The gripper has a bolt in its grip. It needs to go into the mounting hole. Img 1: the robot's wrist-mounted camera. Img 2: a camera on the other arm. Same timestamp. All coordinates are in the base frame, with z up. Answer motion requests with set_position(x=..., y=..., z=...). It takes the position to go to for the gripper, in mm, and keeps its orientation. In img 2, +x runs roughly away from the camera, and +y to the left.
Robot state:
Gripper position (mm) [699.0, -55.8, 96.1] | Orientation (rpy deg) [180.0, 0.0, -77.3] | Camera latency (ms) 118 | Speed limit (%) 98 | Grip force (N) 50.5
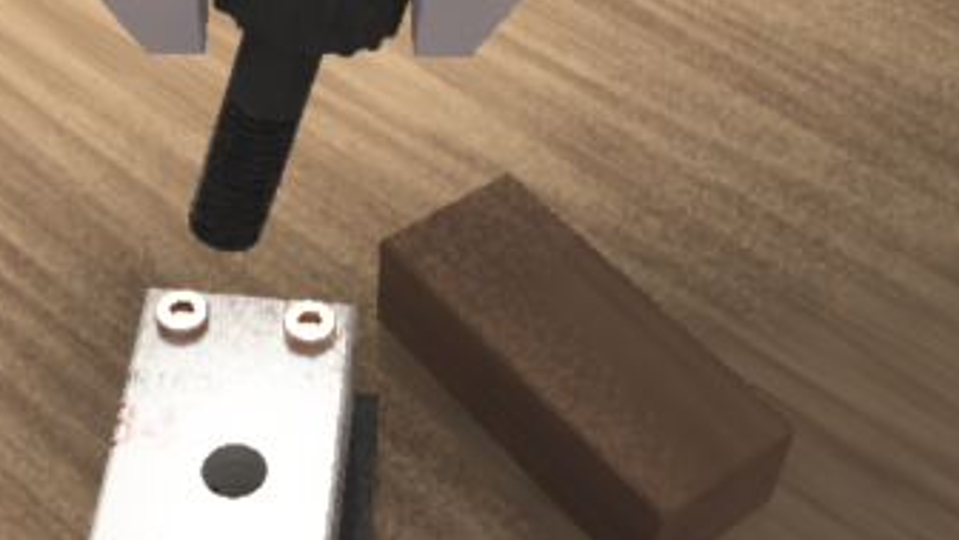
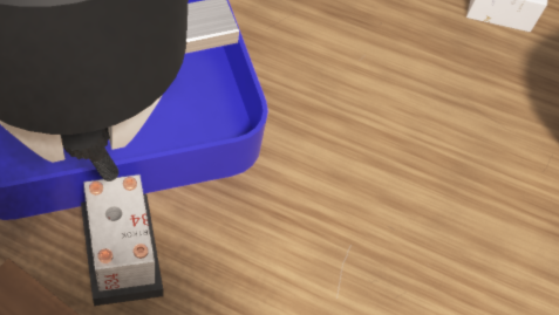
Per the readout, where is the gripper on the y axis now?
-55.8 mm
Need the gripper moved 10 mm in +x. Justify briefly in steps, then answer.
Now at [699.0, -55.8, 96.1]
Move by [10.0, 0.0, 0.0]
x: 699.0 + 10.0 = 709.0
y: -55.8 + 0.0 = -55.8
z: 96.1 + 0.0 = 96.1
Answer: set_position(x=709.0, y=-55.8, z=96.1)
